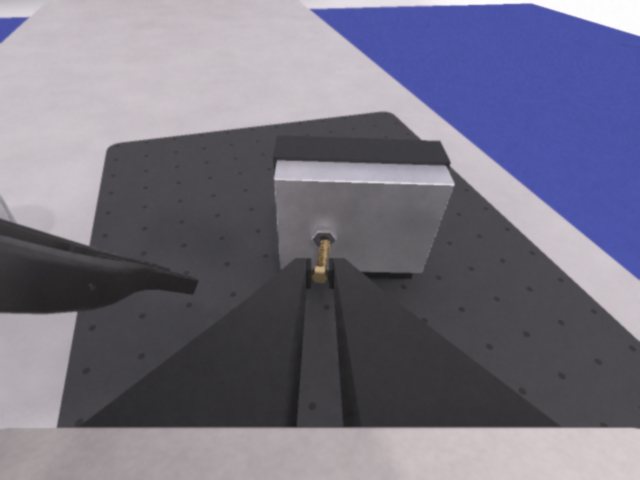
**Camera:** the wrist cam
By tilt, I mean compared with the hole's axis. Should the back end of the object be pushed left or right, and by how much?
Right, 7.6°
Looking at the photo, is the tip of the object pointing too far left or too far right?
It's pointing too far right.
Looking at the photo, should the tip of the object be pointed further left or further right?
It should be pointed further left.
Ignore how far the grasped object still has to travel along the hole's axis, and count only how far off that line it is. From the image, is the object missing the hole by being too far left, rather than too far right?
No
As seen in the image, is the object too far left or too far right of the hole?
Too far right
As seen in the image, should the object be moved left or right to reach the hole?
Left
